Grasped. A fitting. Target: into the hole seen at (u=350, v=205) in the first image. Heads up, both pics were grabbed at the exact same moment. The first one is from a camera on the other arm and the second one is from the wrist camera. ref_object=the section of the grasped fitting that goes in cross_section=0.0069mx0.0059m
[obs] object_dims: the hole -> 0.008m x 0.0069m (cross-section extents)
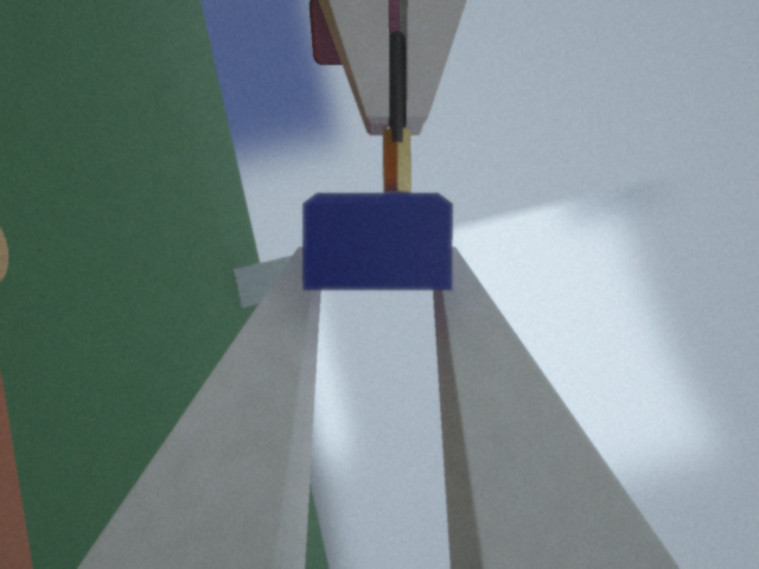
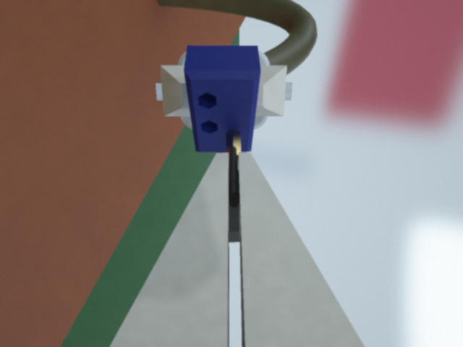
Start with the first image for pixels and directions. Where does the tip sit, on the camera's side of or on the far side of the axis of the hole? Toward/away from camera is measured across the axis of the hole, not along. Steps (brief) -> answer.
The first image: tip at (396, 193), hole at (350, 205)
The second image: tip at (233, 134), hole at (209, 127)
Let g be the gap along the axis, d the offset away from the first image's camera, and s the offset to the right in the first image
s ≈ 10.0 mm
In the first image it looks 2.6 mm out along the axis: 0.99 g - 0.14 d + 0.01 s = 2.6
In the second image it looks 2.5 mm out along the axis: 0.72 g - 0.69 d - 0.06 s = 2.5
Solving: g = 2.2 mm, d = -2.2 mm
=> Camera's side
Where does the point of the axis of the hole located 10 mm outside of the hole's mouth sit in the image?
(350, 159)
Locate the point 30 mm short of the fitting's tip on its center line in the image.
(395, 53)
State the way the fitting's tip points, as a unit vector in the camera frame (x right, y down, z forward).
[0.01, 1.00, 0.02]
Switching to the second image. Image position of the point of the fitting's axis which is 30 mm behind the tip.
(233, 195)
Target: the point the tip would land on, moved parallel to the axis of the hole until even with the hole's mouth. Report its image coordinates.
(233, 130)
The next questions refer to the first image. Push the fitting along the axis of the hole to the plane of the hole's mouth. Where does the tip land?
(396, 203)
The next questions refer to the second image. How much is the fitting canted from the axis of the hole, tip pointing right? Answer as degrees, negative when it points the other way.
+1
